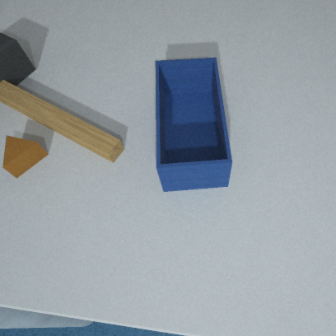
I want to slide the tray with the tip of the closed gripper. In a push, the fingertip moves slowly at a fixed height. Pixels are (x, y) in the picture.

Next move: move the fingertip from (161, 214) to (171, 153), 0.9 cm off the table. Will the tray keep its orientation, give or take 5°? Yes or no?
No
